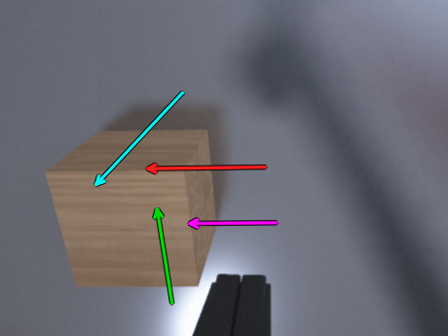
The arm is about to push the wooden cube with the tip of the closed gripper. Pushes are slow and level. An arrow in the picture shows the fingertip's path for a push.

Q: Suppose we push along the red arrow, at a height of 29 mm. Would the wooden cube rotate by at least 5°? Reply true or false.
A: true
